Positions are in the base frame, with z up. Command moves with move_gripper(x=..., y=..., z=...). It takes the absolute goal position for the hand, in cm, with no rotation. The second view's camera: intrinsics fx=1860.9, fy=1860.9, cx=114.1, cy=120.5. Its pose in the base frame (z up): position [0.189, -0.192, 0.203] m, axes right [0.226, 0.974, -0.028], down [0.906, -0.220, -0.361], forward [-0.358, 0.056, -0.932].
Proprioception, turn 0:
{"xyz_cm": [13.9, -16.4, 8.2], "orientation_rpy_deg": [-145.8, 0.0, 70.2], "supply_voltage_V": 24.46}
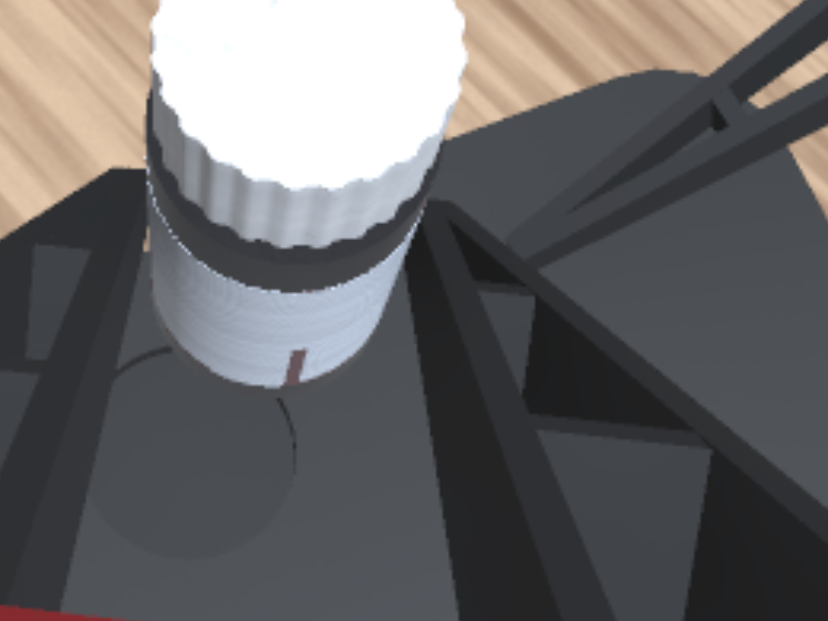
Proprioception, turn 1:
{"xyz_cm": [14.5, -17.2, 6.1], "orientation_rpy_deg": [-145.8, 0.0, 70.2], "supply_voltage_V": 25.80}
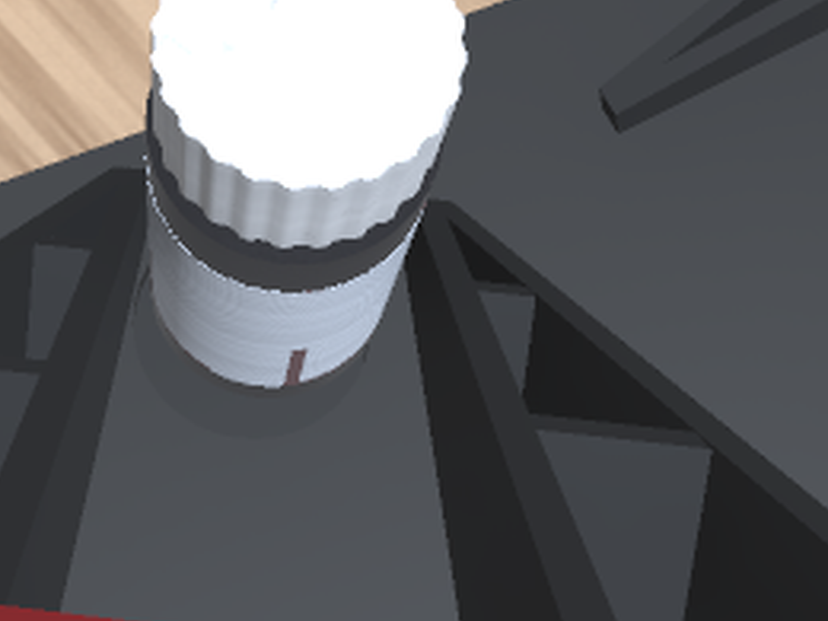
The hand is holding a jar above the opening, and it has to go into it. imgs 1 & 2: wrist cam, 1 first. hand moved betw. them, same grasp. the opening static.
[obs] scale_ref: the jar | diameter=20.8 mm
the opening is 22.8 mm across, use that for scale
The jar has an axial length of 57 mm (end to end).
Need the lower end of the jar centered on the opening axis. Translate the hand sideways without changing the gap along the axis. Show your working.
Now at [14.5, -17.2, 6.1]
Move by [0.0, -0.1, 0.0]
x: 14.5 + 0.0 = 14.5
y: -17.2 - 0.1 = -17.3
z: 6.1 + 0.0 = 6.1
Answer: move_gripper(x=14.5, y=-17.3, z=6.1)

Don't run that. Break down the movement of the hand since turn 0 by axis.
[0.6, -0.8, -2.1]
